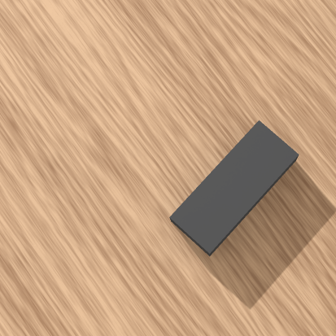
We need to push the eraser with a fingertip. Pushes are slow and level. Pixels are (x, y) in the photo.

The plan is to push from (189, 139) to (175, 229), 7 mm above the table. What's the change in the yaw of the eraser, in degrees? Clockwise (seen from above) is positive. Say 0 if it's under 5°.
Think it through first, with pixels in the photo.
In the photo, it goes mostly down.
The center of mass is at (234, 188).
The push's line passes left of the center of mass.
Pushing down, left of the center of mass, turns it counterclockwise.
Answer: -17
